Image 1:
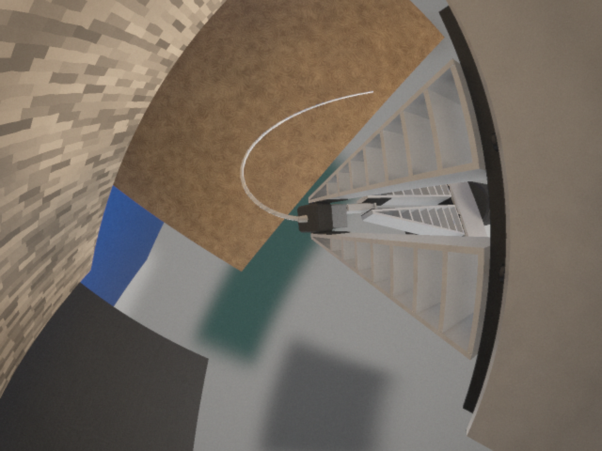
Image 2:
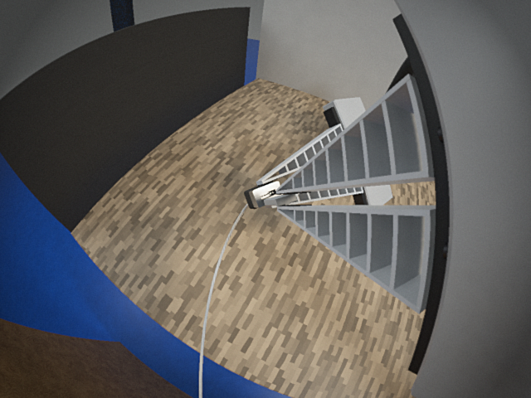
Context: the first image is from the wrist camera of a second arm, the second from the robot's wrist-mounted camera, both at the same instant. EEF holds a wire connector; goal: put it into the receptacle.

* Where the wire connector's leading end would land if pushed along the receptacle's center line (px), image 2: (269, 200)
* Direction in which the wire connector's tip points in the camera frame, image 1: [-0.90, 0.08, -0.43]
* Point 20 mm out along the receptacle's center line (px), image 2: (278, 193)

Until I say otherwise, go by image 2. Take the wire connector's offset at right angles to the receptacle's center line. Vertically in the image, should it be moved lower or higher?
Higher

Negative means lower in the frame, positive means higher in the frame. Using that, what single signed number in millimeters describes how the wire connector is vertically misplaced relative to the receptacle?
-5.4 mm
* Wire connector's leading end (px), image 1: (342, 209)

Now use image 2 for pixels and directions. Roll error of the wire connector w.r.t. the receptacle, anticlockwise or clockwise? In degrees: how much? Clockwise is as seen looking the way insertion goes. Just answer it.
Clockwise, 6°

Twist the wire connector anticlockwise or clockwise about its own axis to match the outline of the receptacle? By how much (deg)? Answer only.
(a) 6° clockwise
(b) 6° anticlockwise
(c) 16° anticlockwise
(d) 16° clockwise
b
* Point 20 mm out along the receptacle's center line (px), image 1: (358, 215)
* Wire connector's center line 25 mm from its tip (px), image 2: (285, 199)

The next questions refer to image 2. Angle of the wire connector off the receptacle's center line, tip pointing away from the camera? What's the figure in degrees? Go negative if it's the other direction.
0
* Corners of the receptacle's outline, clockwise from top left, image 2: (259, 194), (275, 188), (277, 194), (261, 200)
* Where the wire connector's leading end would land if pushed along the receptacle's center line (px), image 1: (334, 209)
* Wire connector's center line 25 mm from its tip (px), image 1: (368, 208)
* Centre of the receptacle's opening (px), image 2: (268, 194)
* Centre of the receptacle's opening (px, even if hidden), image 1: (336, 216)
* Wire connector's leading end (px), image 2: (272, 200)

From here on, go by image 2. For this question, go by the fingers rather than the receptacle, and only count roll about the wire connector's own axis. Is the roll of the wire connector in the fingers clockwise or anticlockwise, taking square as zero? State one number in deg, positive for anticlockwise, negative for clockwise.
13
